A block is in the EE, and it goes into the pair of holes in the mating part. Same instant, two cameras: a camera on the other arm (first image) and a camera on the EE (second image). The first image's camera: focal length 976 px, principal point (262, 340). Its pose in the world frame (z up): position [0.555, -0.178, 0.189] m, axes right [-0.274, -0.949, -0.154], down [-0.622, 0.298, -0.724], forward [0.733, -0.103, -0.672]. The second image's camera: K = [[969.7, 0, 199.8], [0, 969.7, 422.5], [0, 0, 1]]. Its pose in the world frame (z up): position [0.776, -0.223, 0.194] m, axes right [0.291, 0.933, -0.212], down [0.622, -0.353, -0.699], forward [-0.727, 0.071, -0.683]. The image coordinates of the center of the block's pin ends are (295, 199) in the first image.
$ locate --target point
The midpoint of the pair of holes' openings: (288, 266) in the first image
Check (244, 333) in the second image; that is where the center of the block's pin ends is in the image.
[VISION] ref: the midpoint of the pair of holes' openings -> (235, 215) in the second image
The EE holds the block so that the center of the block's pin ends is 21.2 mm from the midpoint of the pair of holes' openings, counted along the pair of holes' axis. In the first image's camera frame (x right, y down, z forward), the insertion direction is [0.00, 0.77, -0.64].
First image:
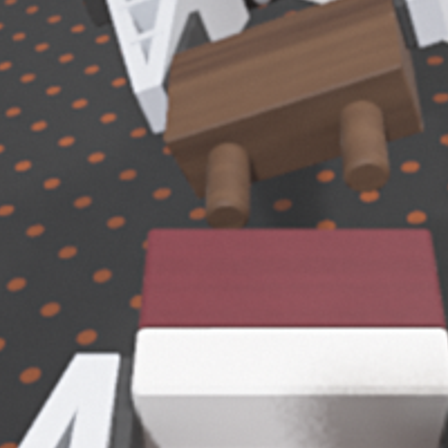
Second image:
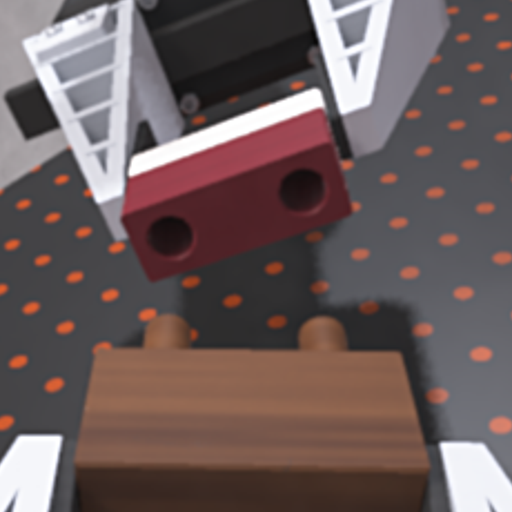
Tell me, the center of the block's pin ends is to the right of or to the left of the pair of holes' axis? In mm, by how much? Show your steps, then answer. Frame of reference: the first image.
Leading end at (295, 199), pair of holes at (288, 266)
Gap along the axis ≈ 21.2 mm
Pushed straight in, it lands at (299, 308)
Its miss has a component of 10.0 px to the right
Scale that way ≈ 7.83 px/mm
Offset = 10.0 / 7.83 = 1.3 mm
Final answer: right, 1.3 mm
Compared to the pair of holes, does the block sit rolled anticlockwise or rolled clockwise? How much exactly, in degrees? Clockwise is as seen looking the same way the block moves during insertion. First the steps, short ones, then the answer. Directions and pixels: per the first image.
Across its leading end, its midline runs from (207, 224) to (388, 172)
Matched to the pair of holes, that would run from (199, 199) to (391, 199)
So it's rolled about 21° clockwise
Final answer: clockwise, 21°
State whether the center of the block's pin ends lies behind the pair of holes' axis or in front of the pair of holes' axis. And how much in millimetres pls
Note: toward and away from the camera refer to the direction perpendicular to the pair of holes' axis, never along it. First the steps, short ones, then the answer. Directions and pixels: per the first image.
The first image: leading end at (295, 199), pair of holes at (288, 266)
The second image: leading end at (244, 333), pair of holes at (235, 215)
Let g be the gap along the axis, d the offset away from the first image's camera, and s the offset to the right in the first image
s ≈ 1.3 mm
In the first image it looks 9.6 mm out along the axis: 0.72 g - 0.7 d + 0.01 s = 9.6
In the second image it looks 16.3 mm out along the axis: 0.42 g + 0.87 d + 0.25 s = 16.3
Solving: g = 21.2 mm, d = 8.1 mm
Final answer: behind, 8.1 mm
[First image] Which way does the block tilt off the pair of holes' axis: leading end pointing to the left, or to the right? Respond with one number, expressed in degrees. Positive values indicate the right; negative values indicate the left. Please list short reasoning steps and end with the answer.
Leading end at (295, 199)
30 mm back along its center line: (291, 76)
If it were straight, that would be at (291, 76)
The difference has a component of 0.0 px to the left
At about 6.08 px/mm, that's 0.0 / 6.08 = 0.0 mm
Its back end leans asin(0.0 / 30) = 0° that way
Final answer: 0
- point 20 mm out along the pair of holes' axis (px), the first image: (285, 161)
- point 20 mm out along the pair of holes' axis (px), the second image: (236, 278)
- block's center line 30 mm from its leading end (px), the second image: (248, 469)
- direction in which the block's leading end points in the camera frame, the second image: [0.02, -0.60, 0.80]
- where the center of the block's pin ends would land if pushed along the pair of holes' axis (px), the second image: (243, 262)
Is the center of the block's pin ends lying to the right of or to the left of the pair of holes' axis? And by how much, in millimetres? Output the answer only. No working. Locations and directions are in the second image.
right, 1.0 mm
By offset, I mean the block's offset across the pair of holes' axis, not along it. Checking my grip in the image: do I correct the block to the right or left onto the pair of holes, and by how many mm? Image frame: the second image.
Left, 1.0 mm
